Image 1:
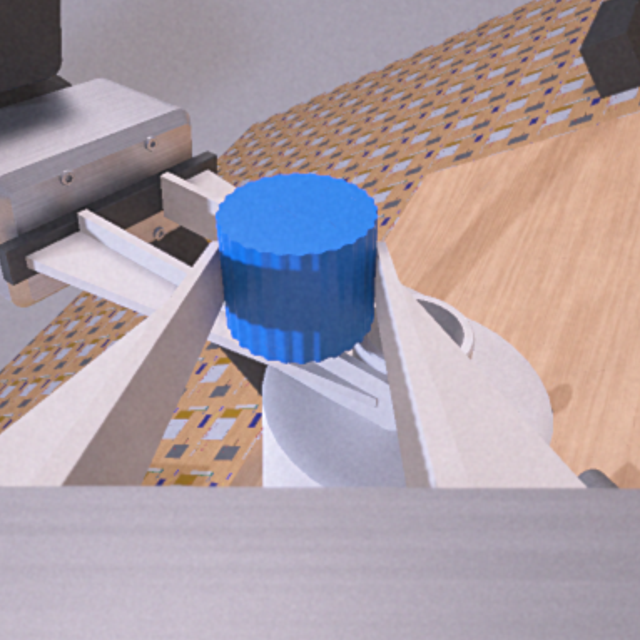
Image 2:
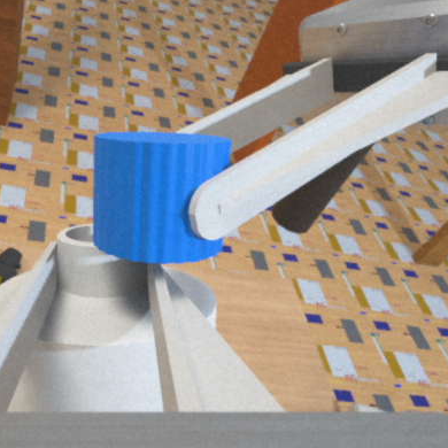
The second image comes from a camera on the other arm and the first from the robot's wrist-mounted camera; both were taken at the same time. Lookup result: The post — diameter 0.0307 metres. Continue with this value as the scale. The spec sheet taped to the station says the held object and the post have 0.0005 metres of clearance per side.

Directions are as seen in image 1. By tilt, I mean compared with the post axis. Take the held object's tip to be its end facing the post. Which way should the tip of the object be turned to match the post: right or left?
Left
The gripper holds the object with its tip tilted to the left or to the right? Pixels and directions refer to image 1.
The tip is tilted to the right.
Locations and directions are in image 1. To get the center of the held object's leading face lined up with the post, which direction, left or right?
right
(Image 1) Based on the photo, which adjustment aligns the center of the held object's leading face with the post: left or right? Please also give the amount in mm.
right, 29 mm
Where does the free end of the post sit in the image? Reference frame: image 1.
[414, 328]
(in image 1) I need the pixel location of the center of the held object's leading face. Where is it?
[300, 313]
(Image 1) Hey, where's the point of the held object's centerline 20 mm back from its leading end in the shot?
[298, 247]
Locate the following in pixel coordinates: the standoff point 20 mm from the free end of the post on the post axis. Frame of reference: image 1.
[423, 264]
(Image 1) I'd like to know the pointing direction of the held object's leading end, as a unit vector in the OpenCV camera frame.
[0.00, 0.85, 0.53]
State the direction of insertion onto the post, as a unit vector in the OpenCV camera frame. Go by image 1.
[-0.04, 0.85, 0.53]
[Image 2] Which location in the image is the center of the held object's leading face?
[157, 242]
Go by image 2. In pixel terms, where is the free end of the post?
[102, 233]
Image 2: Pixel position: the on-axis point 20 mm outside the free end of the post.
[102, 174]
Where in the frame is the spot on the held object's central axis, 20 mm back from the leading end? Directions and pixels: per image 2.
[160, 173]
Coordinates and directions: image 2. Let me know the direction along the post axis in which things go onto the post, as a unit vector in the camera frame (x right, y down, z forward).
[0.00, 0.98, 0.21]
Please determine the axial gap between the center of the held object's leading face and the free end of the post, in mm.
3 mm
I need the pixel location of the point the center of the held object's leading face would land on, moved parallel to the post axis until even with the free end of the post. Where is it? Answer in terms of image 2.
[156, 252]
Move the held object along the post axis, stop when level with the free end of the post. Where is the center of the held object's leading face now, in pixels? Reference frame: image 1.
[300, 323]
